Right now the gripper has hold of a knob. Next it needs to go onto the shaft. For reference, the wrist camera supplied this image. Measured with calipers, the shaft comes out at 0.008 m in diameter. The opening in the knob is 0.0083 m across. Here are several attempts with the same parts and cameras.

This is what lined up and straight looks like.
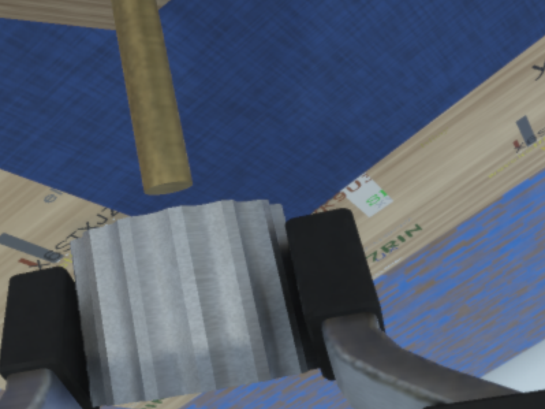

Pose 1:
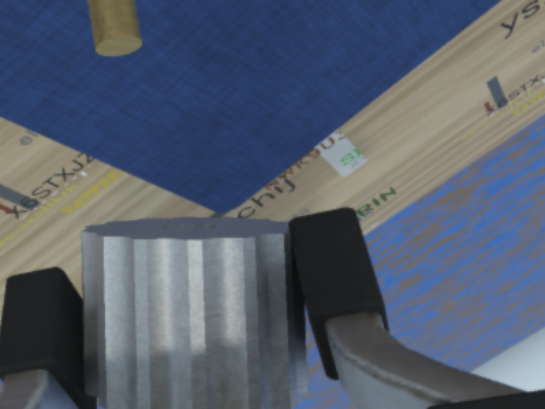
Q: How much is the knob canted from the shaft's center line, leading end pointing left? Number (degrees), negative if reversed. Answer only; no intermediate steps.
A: -8.9
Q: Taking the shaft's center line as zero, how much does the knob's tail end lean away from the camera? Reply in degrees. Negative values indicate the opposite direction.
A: 15.3
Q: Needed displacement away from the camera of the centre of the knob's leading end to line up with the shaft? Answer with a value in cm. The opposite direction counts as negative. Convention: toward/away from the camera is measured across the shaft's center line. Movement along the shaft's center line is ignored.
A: -0.10

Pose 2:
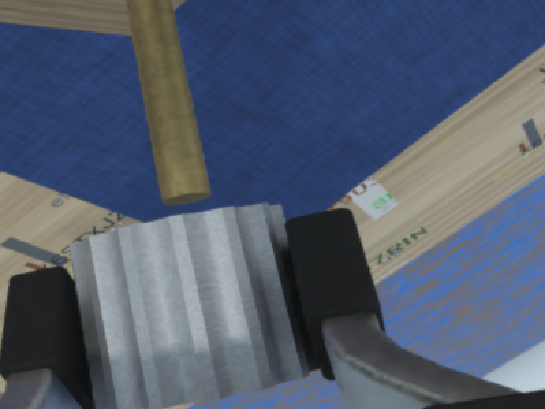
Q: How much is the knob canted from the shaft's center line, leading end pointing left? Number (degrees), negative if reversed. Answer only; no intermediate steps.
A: 0.8
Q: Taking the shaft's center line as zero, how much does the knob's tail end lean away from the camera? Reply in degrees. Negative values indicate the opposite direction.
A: 3.9
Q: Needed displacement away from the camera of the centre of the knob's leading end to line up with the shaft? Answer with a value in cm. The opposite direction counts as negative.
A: 0.05

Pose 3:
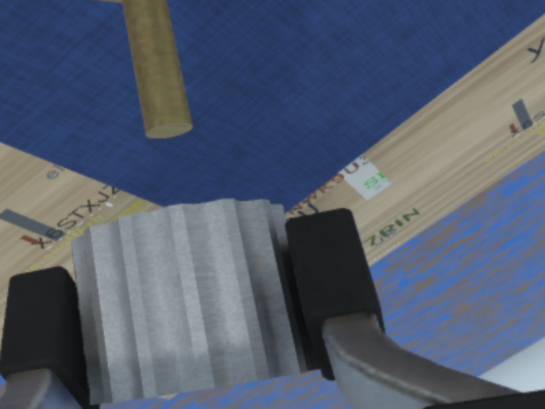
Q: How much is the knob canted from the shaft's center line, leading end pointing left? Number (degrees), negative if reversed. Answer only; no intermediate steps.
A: -0.7
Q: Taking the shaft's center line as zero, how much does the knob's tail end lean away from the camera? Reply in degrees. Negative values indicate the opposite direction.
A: -1.0
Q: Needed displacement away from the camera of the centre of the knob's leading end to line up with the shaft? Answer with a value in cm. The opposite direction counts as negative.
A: 0.16

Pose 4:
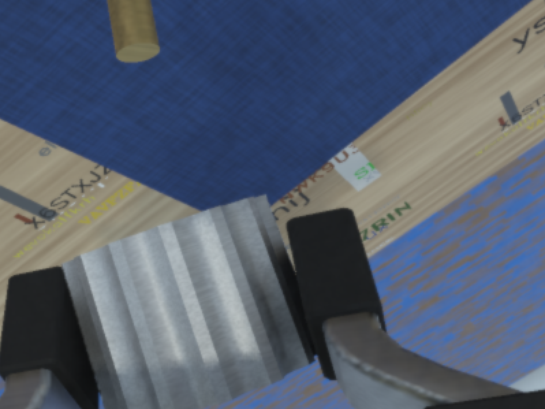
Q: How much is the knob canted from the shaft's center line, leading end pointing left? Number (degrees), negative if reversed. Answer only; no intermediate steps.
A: 9.0
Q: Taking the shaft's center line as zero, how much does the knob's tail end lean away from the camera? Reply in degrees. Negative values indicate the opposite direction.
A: 7.9
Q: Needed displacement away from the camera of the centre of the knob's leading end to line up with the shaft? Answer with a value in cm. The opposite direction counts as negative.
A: 0.47

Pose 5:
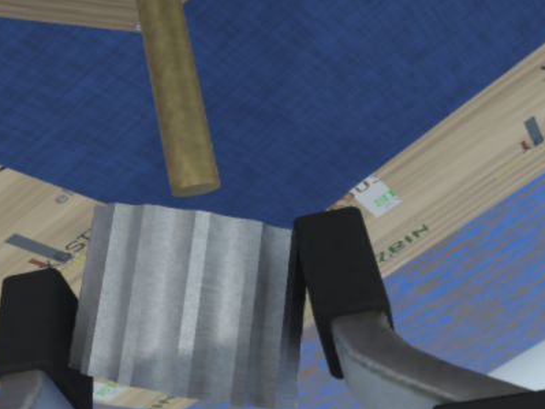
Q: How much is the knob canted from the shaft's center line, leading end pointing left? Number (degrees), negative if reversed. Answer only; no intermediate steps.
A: -18.8
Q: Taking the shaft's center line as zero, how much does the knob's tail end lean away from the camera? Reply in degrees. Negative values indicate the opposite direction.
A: 2.4
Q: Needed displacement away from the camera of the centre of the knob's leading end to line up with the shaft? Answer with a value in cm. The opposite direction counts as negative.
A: 0.15
